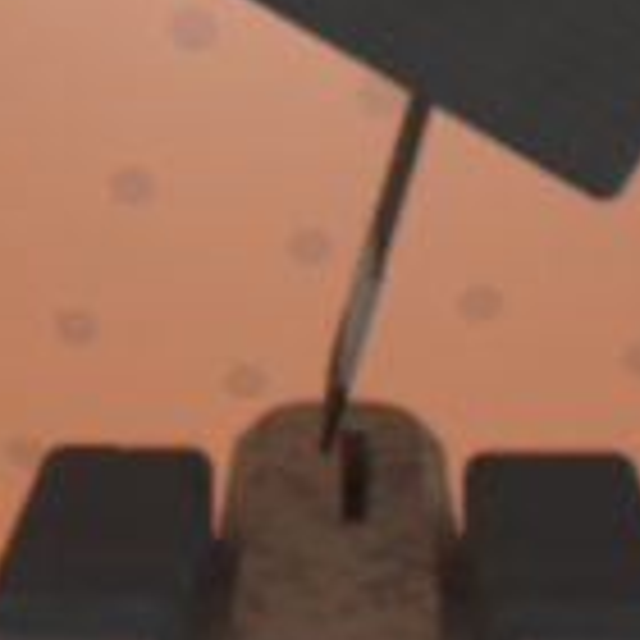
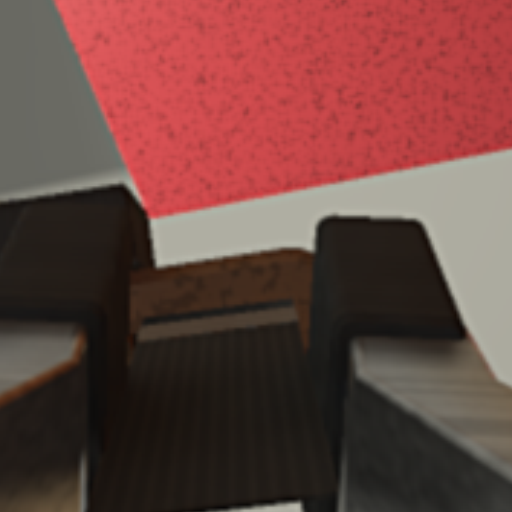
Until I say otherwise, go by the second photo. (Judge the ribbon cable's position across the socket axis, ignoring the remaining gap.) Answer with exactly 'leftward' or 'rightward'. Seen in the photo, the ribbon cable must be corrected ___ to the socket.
leftward
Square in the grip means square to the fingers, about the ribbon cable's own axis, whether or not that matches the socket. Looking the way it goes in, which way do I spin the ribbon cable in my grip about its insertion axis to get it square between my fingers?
Clockwise
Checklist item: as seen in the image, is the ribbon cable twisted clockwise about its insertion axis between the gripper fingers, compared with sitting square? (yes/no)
No
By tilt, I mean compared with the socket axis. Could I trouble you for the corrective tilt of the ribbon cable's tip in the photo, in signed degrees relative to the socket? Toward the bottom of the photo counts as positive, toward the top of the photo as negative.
+15.4°
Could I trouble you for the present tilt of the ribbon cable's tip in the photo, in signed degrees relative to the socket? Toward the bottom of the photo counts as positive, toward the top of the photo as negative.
-15.4°
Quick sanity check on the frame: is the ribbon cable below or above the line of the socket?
Above
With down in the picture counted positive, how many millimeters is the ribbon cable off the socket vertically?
-2 mm
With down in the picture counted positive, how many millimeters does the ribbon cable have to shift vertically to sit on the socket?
2 mm
